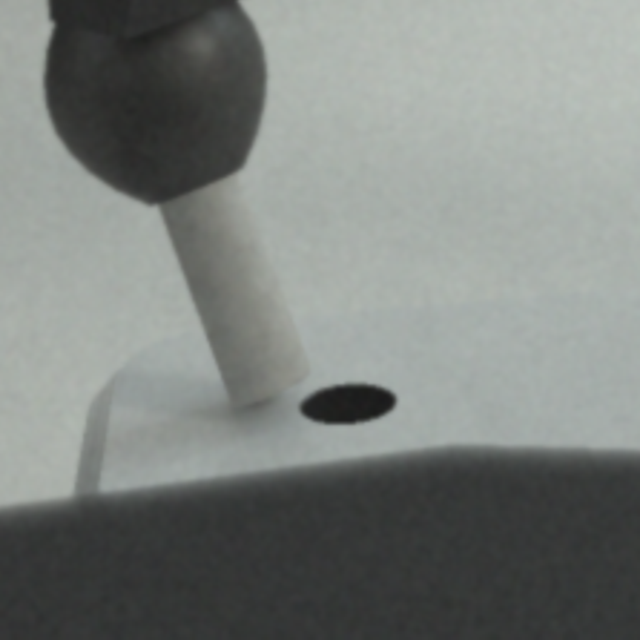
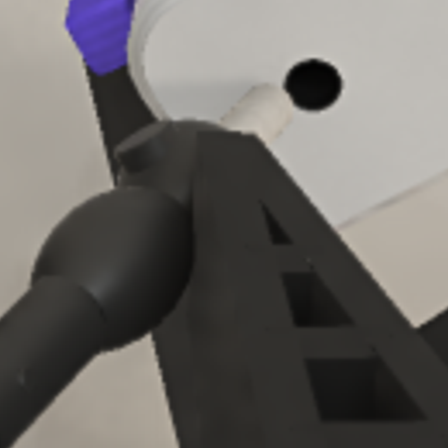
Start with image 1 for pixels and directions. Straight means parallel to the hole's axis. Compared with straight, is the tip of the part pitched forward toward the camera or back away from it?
The tip is pitched forward toward the camera.

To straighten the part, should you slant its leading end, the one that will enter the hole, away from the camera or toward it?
away

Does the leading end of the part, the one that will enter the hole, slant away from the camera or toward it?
toward

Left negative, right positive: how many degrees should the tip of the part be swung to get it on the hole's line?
-17.3°

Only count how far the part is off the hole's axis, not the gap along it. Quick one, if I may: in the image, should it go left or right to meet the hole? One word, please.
right

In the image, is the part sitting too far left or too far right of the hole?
Left

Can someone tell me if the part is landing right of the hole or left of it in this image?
It's landing left of it.
